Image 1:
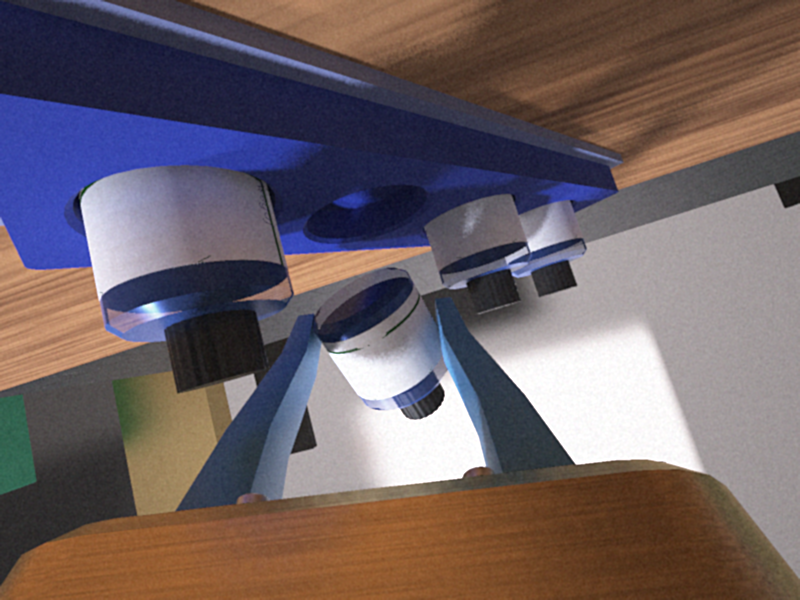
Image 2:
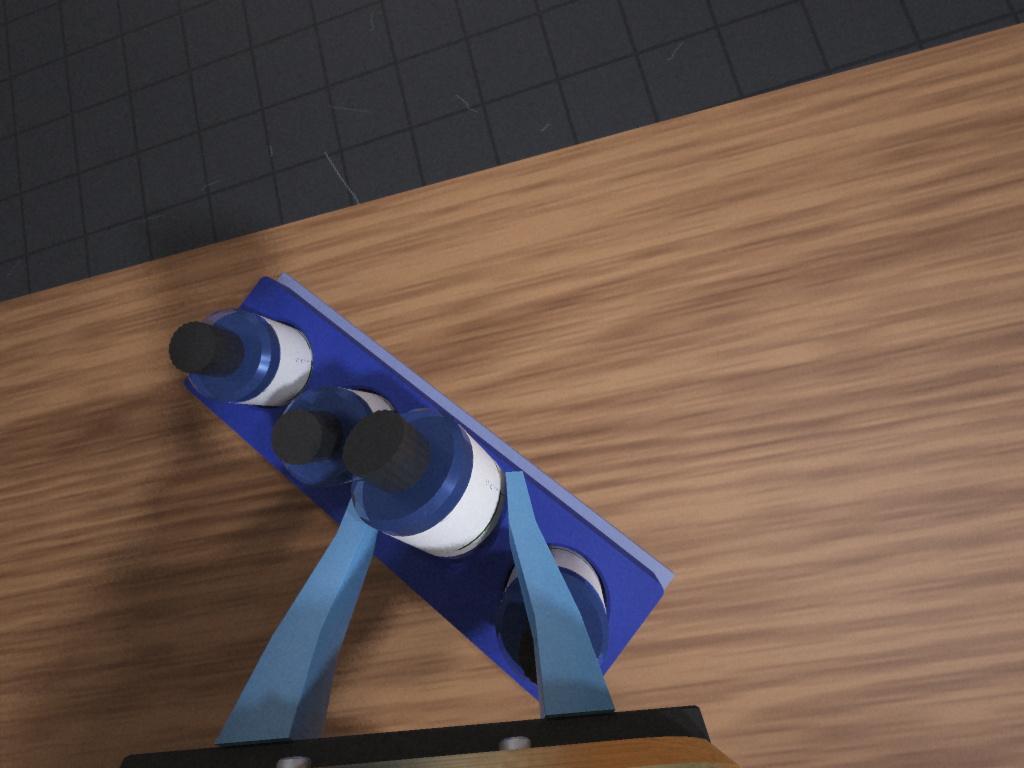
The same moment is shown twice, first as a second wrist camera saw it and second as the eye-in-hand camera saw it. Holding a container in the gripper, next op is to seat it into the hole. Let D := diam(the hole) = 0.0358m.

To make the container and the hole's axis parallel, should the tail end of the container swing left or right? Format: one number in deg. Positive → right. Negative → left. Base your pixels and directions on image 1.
-14
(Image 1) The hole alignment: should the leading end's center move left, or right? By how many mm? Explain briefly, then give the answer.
Leading end at [356, 293], hole at [369, 218]
Gap along the axis ≈ 19.2 mm
Pushed straight in, it lands at [340, 234]
Its miss has a component of 32.3 px left
Scale that way ≈ 3.35 px/mm
Offset = 32.3 / 3.35 = 9.6 mm
So: 9.6 mm right
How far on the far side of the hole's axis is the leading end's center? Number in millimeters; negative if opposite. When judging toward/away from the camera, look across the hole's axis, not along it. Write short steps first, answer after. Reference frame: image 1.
Image 1: leading end at [356, 293], hole at [369, 218]
Image 2: leading end at [462, 504], hole at [449, 513]
Let g be the gap along the axis, d the offset away from image 1's camera, and s the offset to the right in image 1
s ≈ -9.6 mm
In image 1 it looks 20.3 mm out along the axis: 0.94 g + 0.35 d + 0.02 s = 20.3
In image 2 it looks 0.1 mm across the axis (down is positive): -0.81 d - 0.58 s = 0.1
Solving: g = 19.3 mm, d = 6.8 mm
So: 6.8
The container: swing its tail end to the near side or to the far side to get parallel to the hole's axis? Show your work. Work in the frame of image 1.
If it were straight, the container would be seen about 80° from end-on
It's seen about 107° from end-on
Its tail end leans 107 - 80 = 27° to the far side, so its leading end points to the near side
So: near side
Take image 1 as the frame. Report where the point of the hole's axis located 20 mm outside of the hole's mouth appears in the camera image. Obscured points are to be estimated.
[388, 283]
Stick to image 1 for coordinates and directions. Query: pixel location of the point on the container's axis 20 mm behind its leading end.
[388, 344]
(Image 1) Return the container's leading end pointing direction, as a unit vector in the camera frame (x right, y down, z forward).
[-0.46, -0.81, -0.37]
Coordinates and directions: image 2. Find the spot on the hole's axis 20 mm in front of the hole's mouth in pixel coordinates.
[431, 526]
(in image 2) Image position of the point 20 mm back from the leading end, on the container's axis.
[429, 481]
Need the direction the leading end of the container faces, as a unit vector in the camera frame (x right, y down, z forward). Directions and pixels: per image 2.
[0.36, 0.54, 0.76]
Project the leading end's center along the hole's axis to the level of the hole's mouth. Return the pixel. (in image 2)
[475, 494]
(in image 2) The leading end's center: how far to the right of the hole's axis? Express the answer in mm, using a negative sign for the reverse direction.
9.6
